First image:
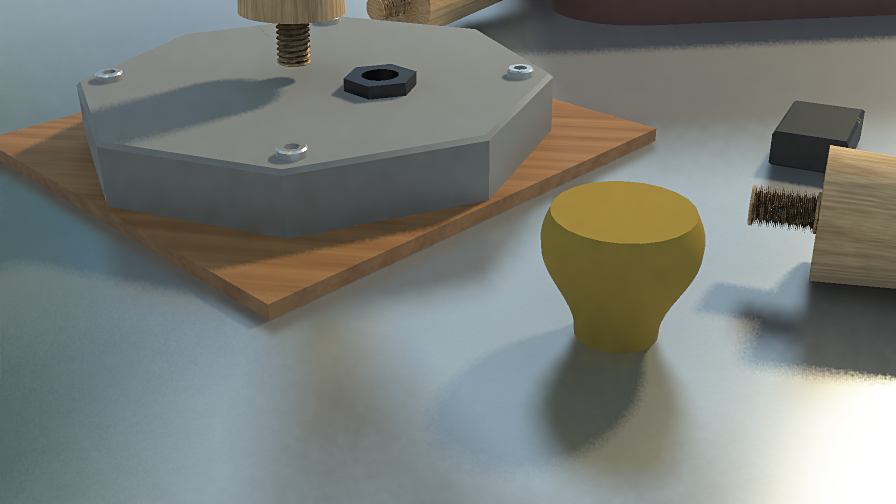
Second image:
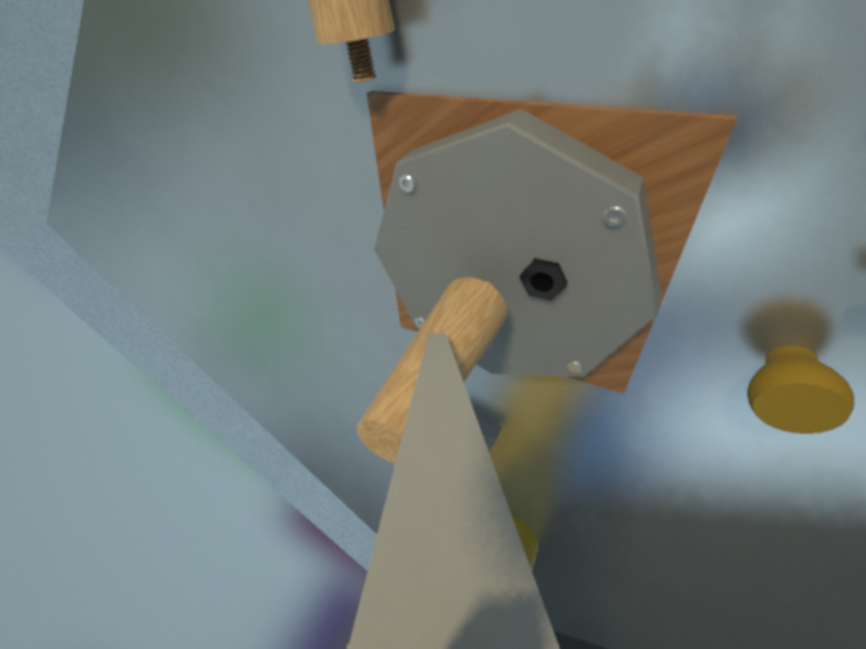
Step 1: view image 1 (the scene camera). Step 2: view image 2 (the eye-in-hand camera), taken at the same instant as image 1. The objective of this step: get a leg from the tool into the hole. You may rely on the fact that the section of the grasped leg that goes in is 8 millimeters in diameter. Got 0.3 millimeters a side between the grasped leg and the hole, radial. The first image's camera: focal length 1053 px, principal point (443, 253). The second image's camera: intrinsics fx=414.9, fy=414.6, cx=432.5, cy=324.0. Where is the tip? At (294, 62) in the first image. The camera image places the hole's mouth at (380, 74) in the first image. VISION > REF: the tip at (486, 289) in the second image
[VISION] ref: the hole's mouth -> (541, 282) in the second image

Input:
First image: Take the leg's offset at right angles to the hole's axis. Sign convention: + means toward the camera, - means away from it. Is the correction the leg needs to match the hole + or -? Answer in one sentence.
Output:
The correction is +.
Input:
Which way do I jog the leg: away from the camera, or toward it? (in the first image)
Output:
toward
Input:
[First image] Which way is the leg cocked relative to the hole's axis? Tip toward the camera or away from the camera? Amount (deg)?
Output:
toward, 1.8°
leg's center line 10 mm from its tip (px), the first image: (292, 20)
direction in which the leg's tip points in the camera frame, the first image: [-0.02, 0.90, 0.43]
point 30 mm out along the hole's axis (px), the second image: (515, 336)
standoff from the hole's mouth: 0.6 mm
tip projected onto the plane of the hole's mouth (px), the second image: (486, 288)
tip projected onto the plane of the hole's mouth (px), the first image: (294, 65)
